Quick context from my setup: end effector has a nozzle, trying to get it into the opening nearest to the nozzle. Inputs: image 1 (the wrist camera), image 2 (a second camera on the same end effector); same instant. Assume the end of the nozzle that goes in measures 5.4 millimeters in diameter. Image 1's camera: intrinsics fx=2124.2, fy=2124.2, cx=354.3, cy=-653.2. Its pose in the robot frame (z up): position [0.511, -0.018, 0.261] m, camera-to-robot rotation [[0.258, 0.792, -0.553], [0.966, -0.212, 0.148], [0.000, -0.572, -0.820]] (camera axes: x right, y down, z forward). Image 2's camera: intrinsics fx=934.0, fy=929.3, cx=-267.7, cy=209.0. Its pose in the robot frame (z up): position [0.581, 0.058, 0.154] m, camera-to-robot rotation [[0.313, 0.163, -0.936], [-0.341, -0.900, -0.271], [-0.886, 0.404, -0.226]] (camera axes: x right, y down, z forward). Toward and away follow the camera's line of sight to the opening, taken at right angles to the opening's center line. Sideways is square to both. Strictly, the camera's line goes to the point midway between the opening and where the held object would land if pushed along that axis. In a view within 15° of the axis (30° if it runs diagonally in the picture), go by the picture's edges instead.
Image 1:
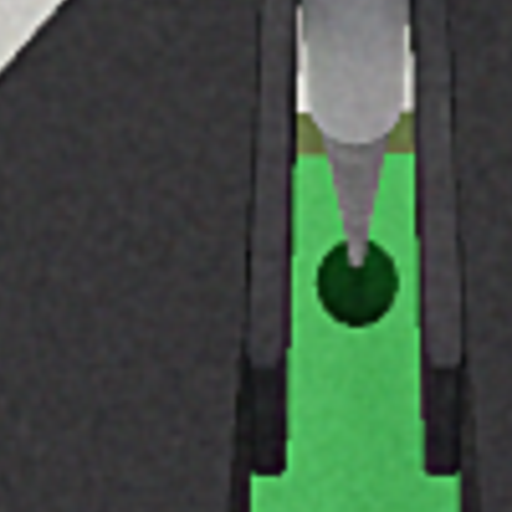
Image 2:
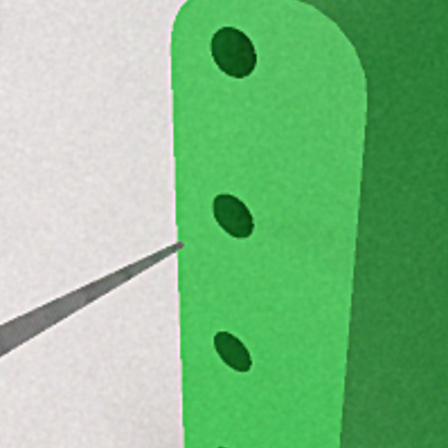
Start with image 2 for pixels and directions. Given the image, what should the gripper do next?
It's lined up and straight, so guide it straight in.
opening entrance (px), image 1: (357, 282)
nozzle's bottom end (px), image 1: (356, 259)
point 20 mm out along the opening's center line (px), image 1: (357, 231)
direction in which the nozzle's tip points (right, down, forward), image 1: [0.00, 0.57, 0.82]
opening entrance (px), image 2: (232, 216)
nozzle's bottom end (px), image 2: (181, 244)
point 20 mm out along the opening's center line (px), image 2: (128, 271)
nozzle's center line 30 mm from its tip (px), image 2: (17, 331)
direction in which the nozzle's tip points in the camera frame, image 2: [0.89, -0.41, 0.23]
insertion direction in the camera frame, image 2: [0.89, -0.40, 0.23]
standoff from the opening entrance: 10 mm
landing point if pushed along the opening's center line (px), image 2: (233, 216)
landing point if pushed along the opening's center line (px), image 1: (356, 284)
